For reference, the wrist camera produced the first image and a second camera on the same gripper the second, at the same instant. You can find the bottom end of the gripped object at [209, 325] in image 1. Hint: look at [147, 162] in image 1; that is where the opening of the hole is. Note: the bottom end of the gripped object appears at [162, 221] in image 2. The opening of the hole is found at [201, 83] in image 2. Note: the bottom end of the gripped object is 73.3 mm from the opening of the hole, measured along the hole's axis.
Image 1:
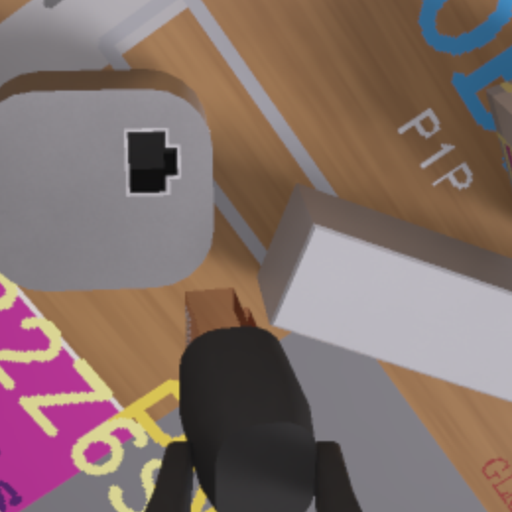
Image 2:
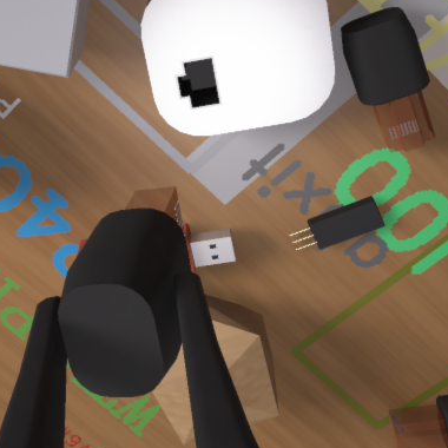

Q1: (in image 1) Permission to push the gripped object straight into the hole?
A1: No. Tilt the gripped object's back end 6 deg left and 6 deg toward the camera, pivoting on its tip. Move the gripped object 7 mm left and 1 mm toward the camera. Then guide it straight in.
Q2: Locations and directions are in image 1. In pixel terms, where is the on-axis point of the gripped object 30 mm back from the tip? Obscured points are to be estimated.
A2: [256, 452]
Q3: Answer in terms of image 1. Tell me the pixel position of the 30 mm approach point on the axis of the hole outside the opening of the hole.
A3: [151, 215]
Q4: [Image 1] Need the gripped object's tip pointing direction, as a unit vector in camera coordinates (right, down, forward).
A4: [-0.22, -0.49, 0.85]
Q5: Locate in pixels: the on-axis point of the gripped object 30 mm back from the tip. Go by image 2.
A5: [120, 319]
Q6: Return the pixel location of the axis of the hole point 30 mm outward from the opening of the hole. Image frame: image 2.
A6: [202, 124]
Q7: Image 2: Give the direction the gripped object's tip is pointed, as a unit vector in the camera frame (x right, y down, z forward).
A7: [0.25, -0.29, 0.93]
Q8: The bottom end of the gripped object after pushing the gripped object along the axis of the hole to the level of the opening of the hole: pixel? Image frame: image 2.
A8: [174, 85]
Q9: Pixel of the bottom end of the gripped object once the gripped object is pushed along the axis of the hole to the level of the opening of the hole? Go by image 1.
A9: [183, 164]
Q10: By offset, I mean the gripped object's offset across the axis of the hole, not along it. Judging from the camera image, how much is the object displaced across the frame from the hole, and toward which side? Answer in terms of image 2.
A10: 7 mm toward the left
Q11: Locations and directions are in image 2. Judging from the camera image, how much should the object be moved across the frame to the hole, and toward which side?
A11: 7 mm toward the right
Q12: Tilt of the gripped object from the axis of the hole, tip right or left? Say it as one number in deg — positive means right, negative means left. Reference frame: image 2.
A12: 8
